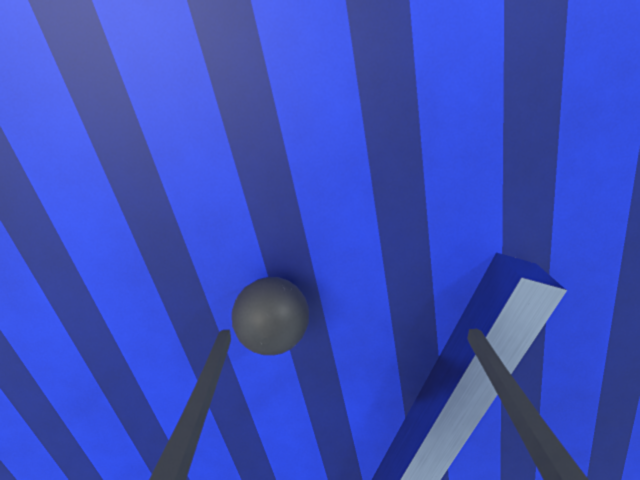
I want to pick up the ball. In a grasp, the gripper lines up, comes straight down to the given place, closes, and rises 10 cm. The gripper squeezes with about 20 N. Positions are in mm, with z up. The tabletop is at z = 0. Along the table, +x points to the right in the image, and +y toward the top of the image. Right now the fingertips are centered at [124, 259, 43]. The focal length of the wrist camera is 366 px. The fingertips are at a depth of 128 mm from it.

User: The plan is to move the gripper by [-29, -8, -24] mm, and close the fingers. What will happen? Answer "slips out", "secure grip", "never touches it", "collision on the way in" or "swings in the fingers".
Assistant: secure grip
